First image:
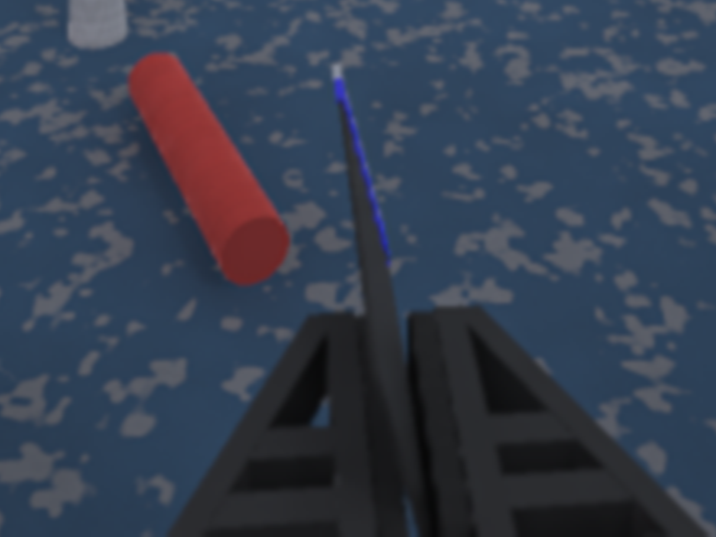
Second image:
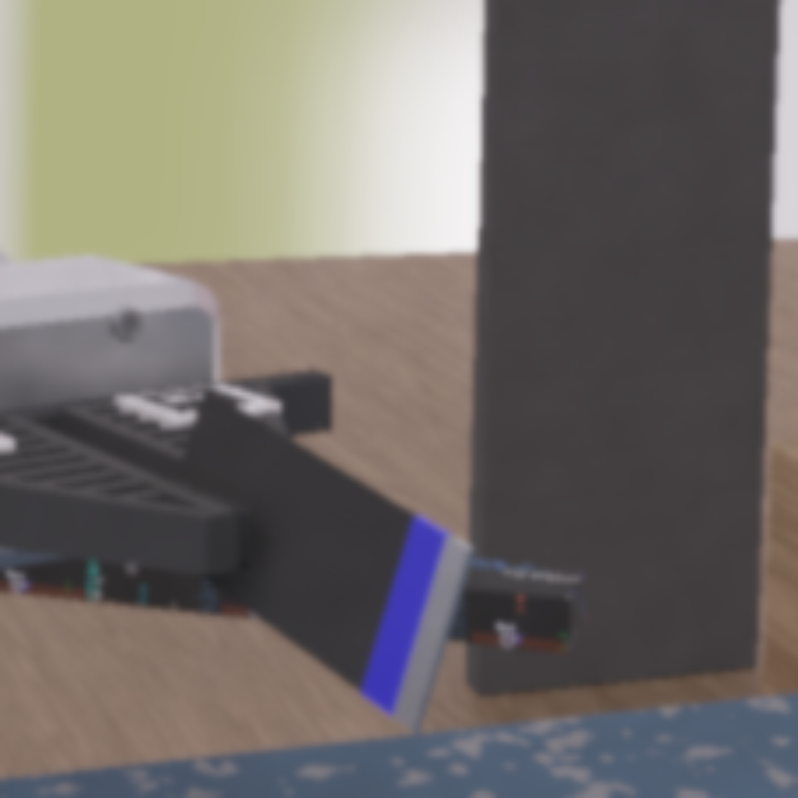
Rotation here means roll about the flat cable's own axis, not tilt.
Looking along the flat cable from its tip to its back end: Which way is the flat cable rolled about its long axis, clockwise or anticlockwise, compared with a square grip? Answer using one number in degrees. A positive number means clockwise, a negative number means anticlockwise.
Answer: +14.6
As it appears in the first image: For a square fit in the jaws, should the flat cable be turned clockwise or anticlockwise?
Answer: Clockwise
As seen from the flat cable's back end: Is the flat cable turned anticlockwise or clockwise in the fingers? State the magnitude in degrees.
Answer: 14.6° anticlockwise
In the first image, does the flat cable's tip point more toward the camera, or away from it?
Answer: Away
